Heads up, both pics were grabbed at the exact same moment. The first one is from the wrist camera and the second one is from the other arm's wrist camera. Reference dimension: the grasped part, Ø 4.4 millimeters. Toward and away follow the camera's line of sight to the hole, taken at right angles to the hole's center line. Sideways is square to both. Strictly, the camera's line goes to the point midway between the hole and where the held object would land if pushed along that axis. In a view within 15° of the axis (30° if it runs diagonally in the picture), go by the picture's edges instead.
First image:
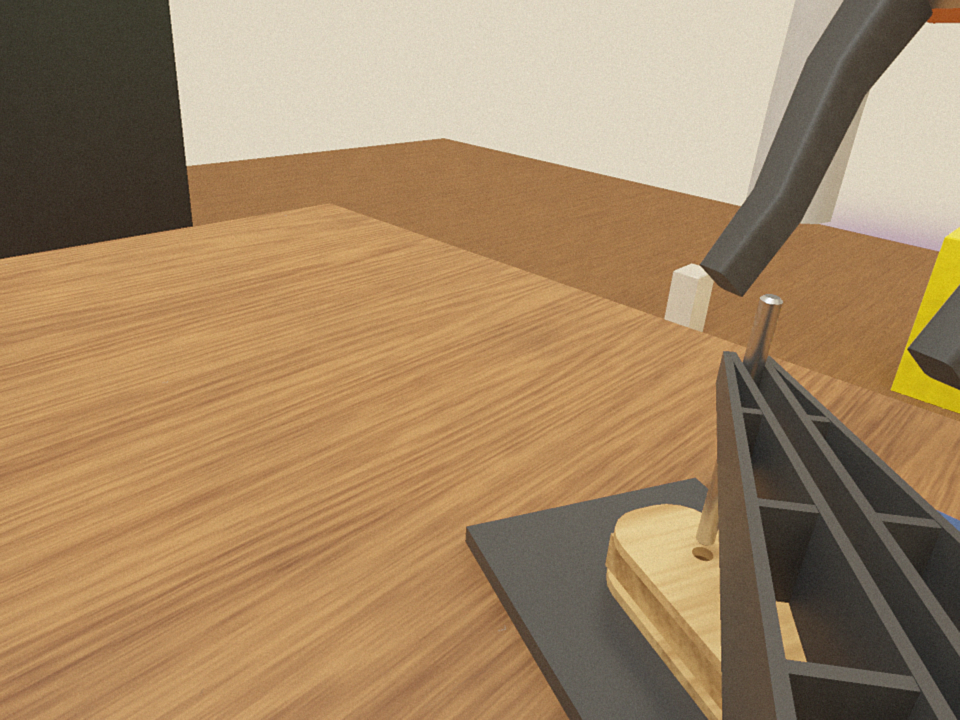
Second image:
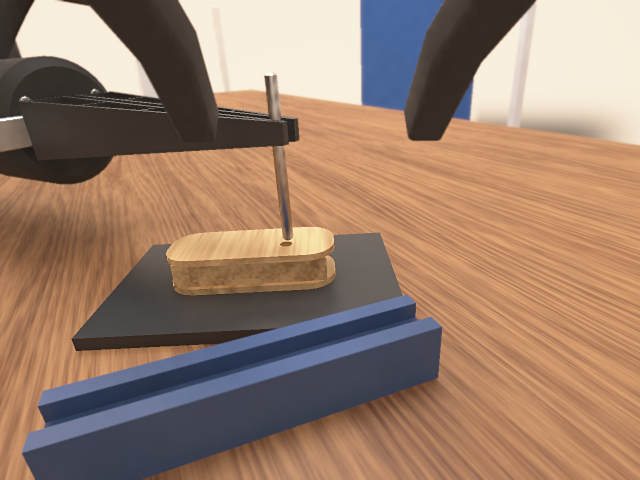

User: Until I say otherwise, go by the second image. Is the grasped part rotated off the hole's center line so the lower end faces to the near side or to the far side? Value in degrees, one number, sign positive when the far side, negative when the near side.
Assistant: 1

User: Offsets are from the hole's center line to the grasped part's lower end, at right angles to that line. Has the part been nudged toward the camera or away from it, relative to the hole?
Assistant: Toward it

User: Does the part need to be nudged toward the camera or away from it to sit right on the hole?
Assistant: Away from it

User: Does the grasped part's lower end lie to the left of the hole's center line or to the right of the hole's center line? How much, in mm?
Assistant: 1 mm right

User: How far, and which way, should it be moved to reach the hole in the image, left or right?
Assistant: 1 mm left

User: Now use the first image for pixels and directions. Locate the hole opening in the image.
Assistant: (702, 553)

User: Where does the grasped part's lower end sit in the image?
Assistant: (704, 541)

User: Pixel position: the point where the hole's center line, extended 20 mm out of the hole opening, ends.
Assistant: (720, 483)

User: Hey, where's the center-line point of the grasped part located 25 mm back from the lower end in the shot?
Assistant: (729, 451)

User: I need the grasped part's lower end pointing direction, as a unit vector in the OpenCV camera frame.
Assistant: [-0.08, 0.90, 0.44]

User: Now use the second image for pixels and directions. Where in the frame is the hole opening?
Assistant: (286, 243)

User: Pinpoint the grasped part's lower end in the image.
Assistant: (288, 238)

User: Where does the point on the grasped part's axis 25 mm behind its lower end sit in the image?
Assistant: (281, 178)

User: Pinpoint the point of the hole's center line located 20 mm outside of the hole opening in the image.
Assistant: (281, 196)

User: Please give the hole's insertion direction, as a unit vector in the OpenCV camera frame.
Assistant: [0.05, 0.91, 0.41]

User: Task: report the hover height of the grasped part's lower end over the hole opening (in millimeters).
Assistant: 3

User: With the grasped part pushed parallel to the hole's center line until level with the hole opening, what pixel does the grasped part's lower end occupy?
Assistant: (288, 244)

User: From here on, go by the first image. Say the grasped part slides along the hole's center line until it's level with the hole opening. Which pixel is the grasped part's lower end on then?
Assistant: (702, 550)
